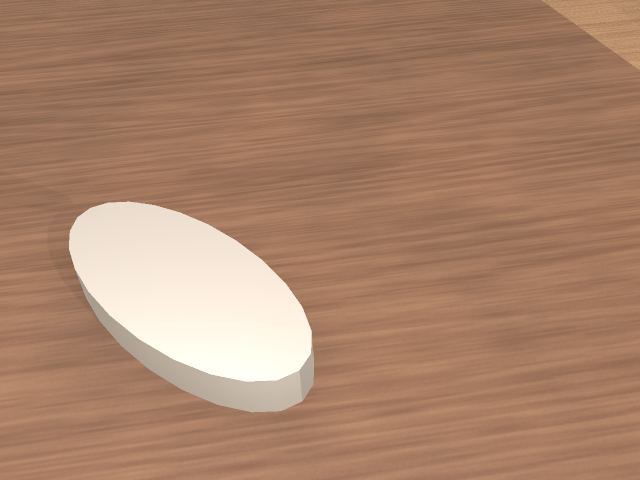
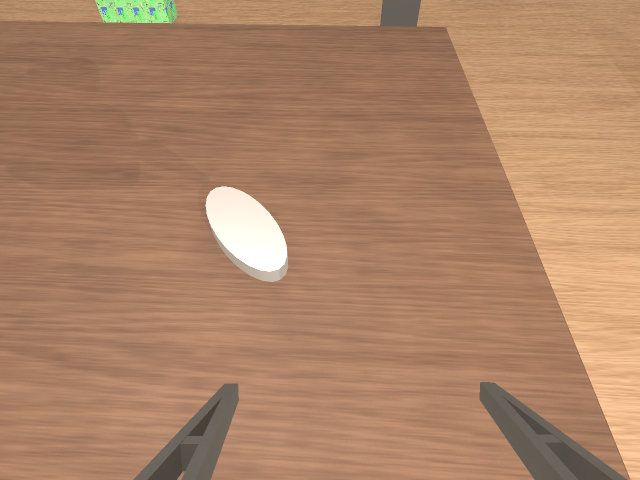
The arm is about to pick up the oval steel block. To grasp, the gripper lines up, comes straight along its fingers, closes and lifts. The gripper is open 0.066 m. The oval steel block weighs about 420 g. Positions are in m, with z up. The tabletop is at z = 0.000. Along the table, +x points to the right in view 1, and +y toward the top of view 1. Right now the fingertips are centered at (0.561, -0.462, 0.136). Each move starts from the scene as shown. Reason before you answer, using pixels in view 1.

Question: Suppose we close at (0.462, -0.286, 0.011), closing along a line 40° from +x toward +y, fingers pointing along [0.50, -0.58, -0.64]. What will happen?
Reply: Open fingertips: (114, 305) and (286, 216)
Their height above the table: 0.011 m
Way in: a finger hits the oval steel block at (104, 290).
Answer: A finger hits the oval steel block on the way in.

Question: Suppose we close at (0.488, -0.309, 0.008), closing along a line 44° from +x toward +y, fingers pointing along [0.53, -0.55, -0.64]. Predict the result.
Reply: Open fingertips: (191, 375) and (356, 260)
Their height above the table: 0.008 m
Way in: a finger hits the oval steel block at (168, 344).
Answer: A finger hits the oval steel block on the way in.
